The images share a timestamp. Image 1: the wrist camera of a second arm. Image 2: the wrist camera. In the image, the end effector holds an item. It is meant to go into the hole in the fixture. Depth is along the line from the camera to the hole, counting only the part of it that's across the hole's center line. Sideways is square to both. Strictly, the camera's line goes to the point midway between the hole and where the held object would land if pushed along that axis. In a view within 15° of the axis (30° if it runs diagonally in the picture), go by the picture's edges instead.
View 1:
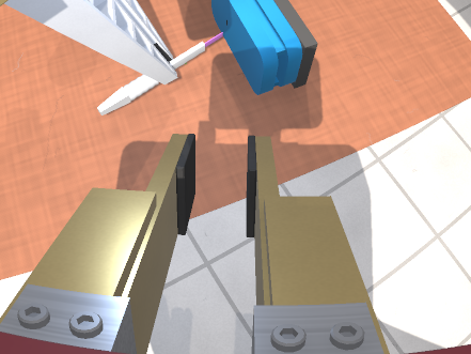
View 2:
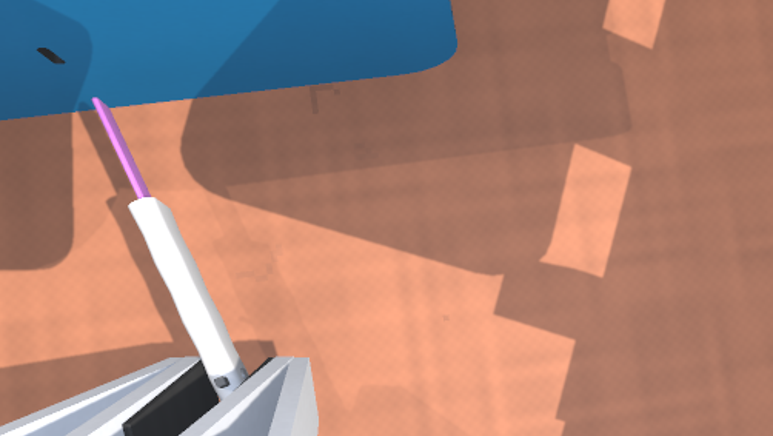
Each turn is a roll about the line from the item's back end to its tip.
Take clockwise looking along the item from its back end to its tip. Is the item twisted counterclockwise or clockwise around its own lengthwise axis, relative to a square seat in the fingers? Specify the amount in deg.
clockwise, 11.7°
